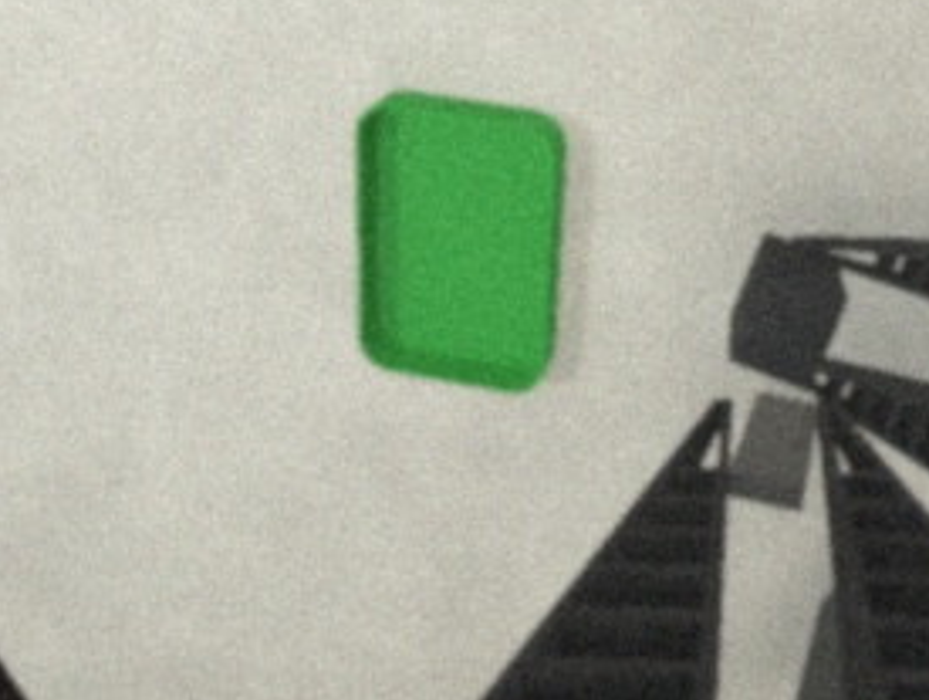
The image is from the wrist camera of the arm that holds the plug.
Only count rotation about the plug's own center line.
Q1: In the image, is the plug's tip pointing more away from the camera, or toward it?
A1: away
